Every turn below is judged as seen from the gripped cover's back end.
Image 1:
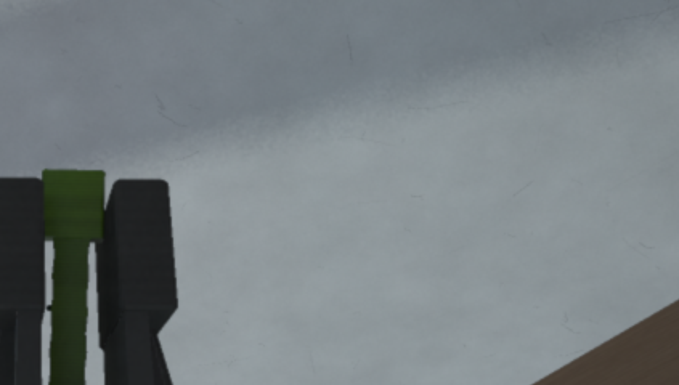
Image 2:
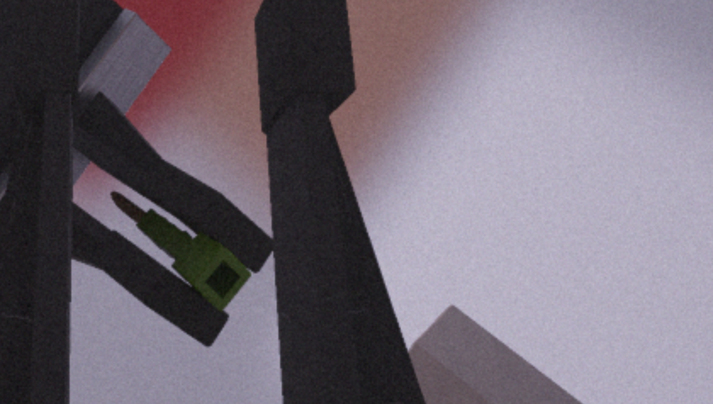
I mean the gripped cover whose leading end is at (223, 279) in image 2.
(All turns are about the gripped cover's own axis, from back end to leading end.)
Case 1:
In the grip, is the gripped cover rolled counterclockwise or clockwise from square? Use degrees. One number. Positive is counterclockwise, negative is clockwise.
6
